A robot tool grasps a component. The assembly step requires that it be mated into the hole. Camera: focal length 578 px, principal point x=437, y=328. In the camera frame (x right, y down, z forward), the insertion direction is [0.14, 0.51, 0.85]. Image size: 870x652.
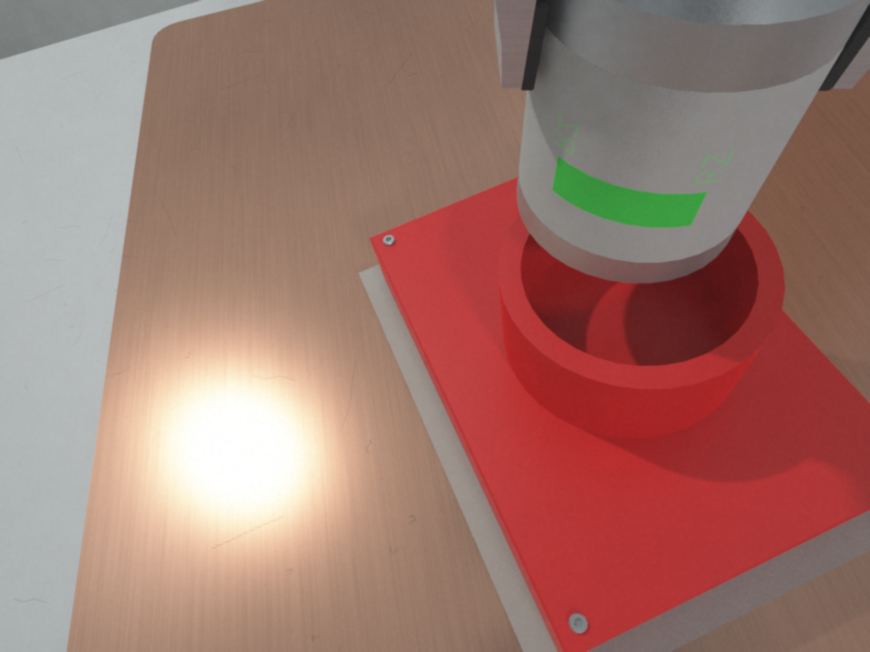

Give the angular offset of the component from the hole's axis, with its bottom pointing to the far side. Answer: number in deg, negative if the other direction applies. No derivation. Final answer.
-2
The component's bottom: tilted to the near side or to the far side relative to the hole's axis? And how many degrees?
2° to the near side
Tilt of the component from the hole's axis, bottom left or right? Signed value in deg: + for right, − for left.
-5
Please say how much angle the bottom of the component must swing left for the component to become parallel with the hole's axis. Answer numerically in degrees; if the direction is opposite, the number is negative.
-5
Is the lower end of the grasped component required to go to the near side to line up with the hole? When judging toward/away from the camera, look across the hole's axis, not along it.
yes
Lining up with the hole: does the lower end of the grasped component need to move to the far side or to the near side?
near side
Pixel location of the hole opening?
x=634, y=265
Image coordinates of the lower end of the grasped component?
x=621, y=203
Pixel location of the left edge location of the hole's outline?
x=523, y=247
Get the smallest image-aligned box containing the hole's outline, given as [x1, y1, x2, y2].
[520, 183, 758, 365]
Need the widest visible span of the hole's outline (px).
237
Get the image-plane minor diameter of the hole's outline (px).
181
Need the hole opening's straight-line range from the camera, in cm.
14.7 cm
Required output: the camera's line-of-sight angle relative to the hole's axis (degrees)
38
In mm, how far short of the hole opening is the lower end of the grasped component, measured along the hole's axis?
11.0 mm
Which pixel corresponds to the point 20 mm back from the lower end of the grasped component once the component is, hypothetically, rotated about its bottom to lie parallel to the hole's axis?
x=634, y=135
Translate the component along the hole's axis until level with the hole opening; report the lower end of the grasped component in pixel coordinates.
x=615, y=234
